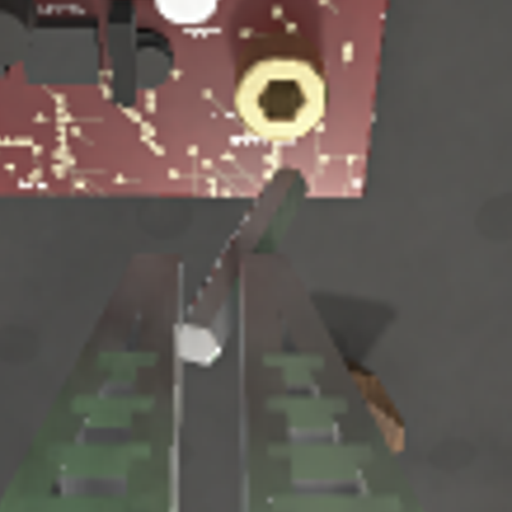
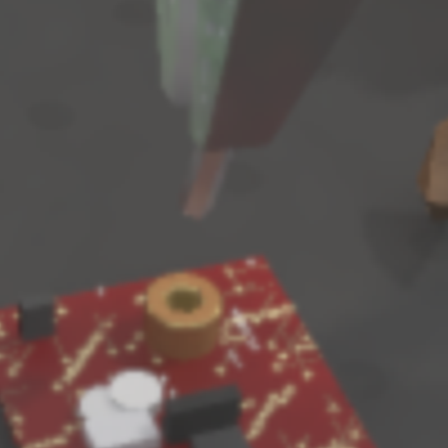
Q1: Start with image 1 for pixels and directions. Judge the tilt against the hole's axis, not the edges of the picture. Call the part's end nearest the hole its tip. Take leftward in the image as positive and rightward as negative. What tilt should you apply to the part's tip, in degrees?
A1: 19°
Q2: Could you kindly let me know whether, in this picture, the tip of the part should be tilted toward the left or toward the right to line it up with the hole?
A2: The tip should be tilted toward the left.
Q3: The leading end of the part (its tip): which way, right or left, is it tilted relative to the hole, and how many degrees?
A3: Right, 19°
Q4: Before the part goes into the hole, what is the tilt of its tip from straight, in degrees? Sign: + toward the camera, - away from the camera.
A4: -3°
